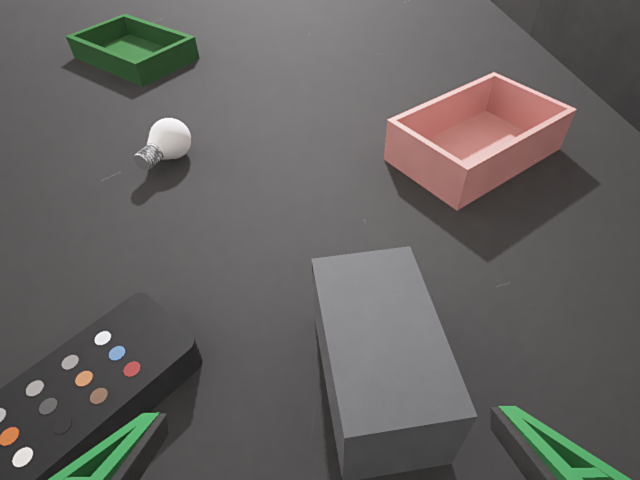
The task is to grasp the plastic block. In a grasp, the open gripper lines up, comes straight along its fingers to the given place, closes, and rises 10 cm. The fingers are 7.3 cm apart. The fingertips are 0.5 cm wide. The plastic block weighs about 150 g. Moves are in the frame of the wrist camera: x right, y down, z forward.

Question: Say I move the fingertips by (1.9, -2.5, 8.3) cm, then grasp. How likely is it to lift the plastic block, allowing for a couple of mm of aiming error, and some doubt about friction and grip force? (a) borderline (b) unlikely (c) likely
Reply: b

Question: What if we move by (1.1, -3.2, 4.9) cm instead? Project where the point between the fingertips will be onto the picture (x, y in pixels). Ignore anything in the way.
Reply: (359, 266)
